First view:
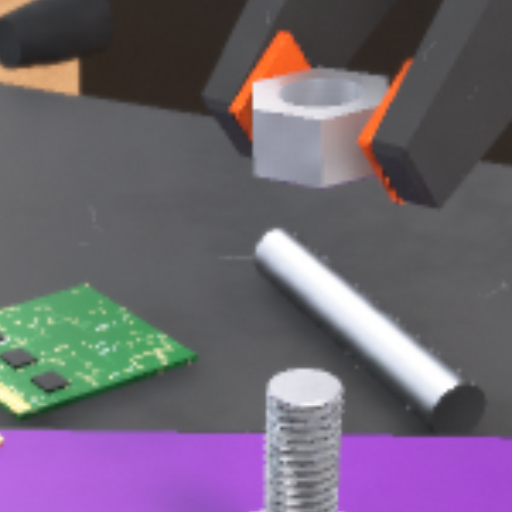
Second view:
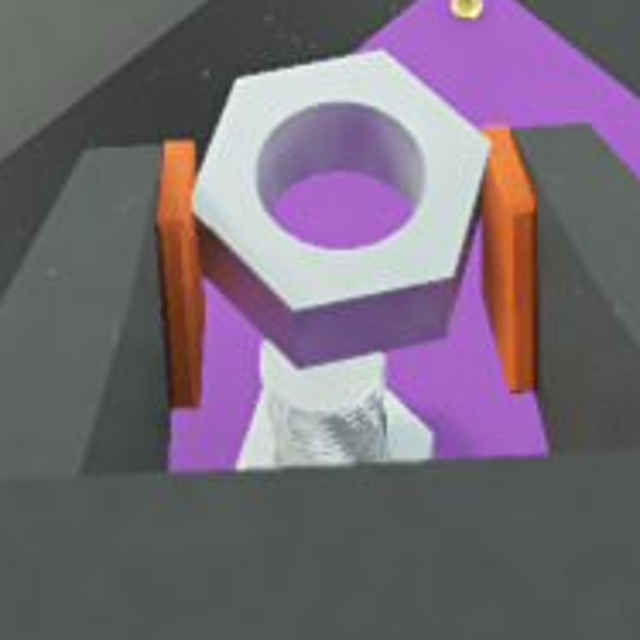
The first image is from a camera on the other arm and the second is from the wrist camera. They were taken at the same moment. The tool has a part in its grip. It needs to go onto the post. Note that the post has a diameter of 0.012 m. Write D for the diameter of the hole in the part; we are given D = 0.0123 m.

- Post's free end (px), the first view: (304, 385)
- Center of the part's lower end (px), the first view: (320, 160)
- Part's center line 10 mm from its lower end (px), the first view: (320, 93)
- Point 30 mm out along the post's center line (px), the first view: (311, 201)
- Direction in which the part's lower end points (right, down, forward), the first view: [0.07, 0.83, 0.55]
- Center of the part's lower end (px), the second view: (340, 241)
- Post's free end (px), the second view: (321, 355)
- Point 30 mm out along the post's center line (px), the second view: (305, 206)
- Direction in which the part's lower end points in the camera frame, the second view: [0.05, 0.59, 0.80]
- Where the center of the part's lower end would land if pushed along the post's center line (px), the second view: (353, 407)
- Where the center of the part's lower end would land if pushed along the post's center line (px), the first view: (313, 368)
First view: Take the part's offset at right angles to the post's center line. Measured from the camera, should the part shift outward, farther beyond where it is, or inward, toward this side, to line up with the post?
Inward
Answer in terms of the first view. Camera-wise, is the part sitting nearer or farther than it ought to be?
farther
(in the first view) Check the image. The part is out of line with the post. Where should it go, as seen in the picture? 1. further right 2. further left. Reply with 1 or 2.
2
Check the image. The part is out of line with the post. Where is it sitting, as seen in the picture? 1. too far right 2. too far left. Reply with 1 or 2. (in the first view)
1
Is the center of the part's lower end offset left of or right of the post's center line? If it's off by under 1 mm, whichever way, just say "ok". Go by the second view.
Right
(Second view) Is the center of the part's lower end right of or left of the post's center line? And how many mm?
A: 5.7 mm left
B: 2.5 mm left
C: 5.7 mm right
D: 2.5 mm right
D
